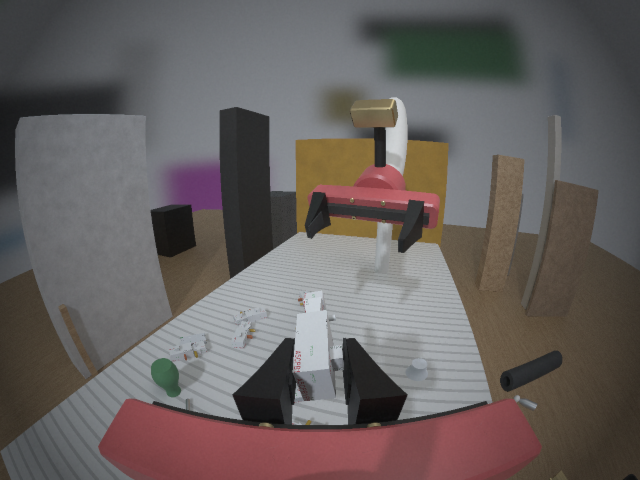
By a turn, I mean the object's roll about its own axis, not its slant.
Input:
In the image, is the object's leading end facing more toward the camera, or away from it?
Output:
away

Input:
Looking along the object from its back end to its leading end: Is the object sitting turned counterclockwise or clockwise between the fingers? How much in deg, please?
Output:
counterclockwise, 10°
